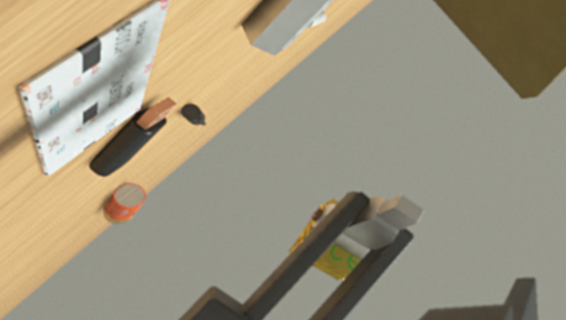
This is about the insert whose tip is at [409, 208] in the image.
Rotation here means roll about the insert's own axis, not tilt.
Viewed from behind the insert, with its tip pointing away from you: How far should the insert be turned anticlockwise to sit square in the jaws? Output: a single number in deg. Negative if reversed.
7
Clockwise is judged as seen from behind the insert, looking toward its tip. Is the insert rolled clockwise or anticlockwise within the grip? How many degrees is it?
Clockwise, 7°
